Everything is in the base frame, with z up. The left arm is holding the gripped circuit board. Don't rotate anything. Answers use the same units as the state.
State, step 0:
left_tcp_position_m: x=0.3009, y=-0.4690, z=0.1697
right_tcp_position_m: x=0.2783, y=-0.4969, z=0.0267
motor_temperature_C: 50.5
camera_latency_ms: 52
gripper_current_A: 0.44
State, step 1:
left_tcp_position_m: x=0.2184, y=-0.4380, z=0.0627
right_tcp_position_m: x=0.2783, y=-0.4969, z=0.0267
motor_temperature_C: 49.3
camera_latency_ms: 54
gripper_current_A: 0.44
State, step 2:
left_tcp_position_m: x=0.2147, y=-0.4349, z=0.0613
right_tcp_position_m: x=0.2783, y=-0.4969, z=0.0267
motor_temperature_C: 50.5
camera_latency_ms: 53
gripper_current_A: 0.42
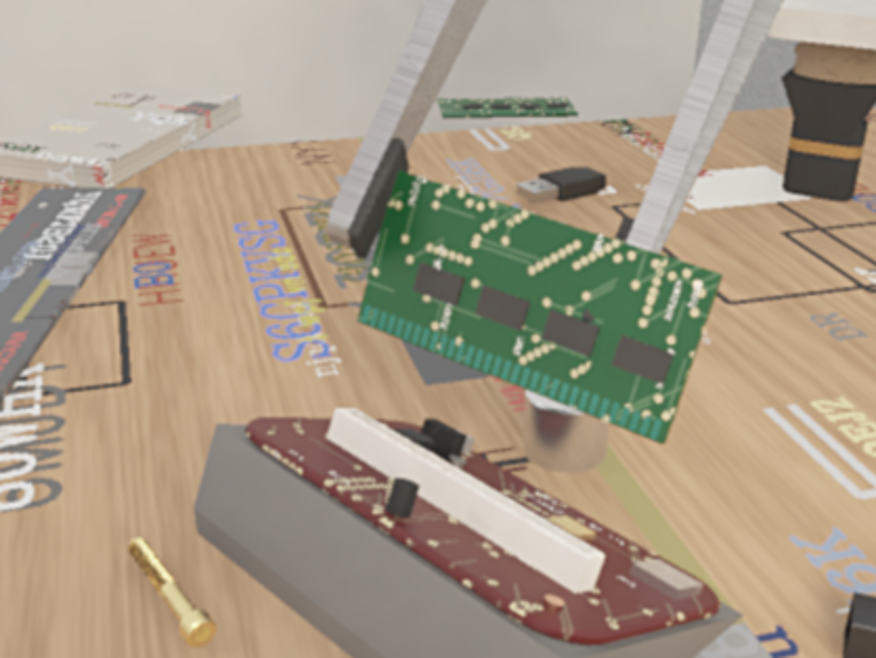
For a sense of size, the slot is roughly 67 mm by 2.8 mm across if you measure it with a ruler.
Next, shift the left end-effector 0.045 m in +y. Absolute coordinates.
x=0.2147, y=-0.3899, z=0.0613
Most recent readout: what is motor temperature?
50.5 C
